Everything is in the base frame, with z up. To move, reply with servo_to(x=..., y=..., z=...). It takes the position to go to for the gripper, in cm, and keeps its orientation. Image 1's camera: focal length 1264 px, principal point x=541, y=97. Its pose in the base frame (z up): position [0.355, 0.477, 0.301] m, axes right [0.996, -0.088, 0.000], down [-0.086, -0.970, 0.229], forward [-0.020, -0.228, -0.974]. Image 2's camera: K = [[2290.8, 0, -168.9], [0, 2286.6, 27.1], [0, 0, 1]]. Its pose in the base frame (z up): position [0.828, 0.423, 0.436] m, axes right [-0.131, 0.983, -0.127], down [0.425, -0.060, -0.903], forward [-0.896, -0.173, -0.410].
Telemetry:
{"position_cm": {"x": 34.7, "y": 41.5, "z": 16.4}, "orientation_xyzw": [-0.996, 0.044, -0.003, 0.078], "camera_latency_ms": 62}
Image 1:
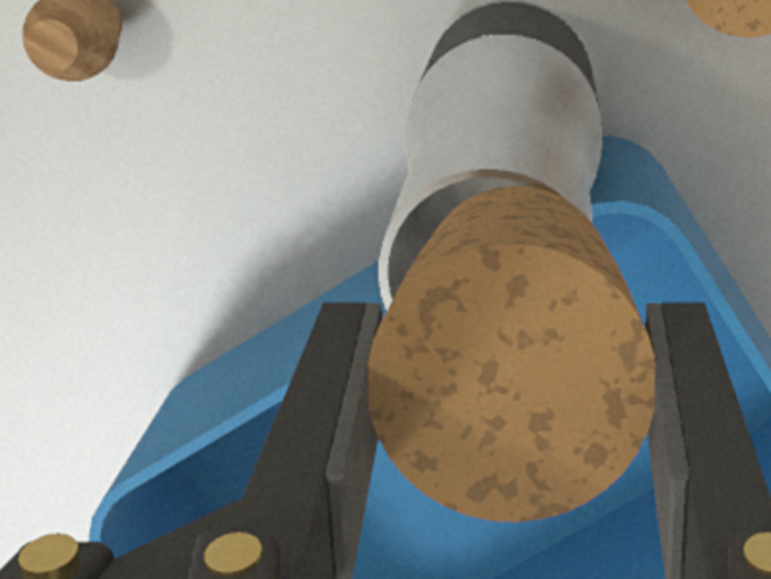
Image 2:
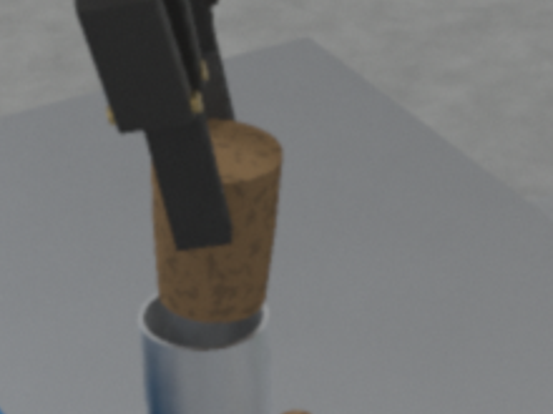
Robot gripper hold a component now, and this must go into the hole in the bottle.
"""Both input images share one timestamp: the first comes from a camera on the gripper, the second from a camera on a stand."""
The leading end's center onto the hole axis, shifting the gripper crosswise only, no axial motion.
servo_to(x=34.3, y=41.2, z=16.4)
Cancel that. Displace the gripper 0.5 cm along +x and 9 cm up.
servo_to(x=35.2, y=41.5, z=25.4)
